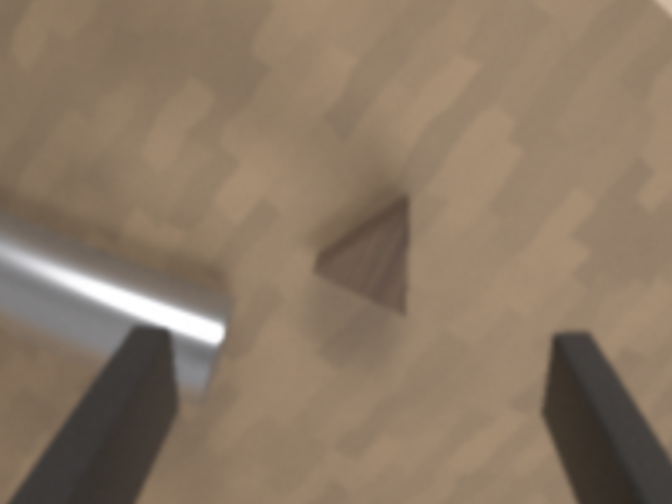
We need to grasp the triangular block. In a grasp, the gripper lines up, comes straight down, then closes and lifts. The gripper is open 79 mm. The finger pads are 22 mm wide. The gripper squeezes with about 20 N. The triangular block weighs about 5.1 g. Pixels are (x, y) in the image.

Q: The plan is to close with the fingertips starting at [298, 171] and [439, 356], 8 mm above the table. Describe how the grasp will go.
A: It's held firmly, and lifts cleanly.
